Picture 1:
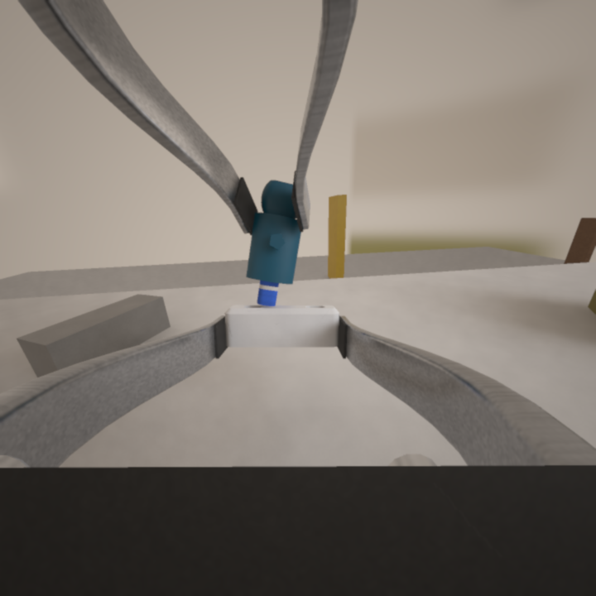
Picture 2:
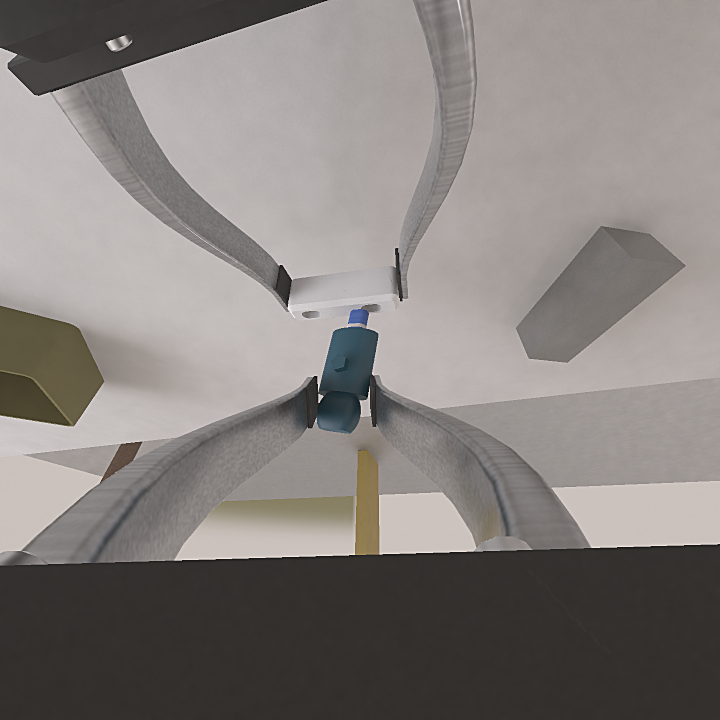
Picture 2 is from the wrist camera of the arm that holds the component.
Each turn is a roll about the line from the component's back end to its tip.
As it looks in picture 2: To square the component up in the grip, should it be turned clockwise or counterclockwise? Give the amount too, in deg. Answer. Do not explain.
clockwise, 21°
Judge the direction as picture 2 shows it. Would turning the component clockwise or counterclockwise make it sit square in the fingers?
clockwise
